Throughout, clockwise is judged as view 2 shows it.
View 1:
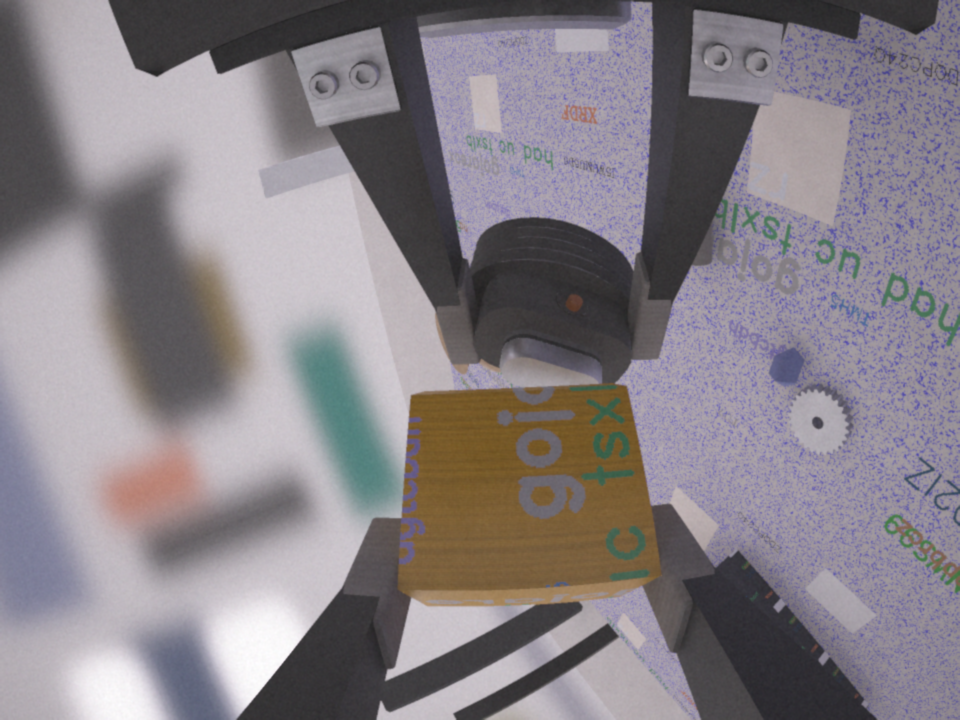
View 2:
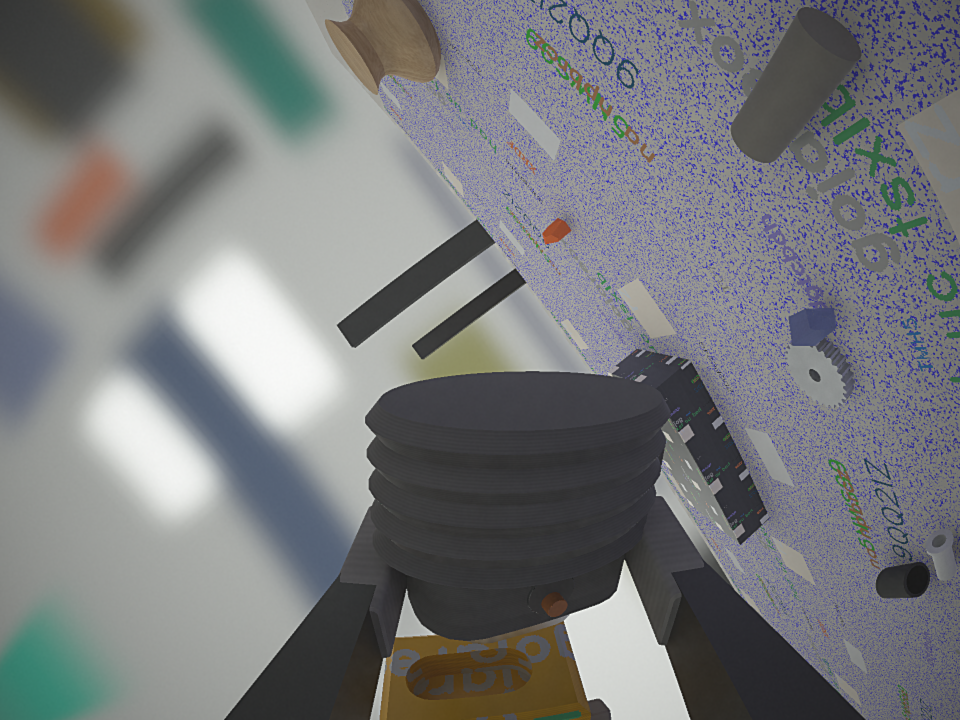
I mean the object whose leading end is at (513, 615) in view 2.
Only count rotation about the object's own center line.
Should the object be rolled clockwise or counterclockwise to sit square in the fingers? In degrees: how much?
Clockwise, 22.6°
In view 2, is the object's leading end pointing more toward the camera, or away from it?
Away
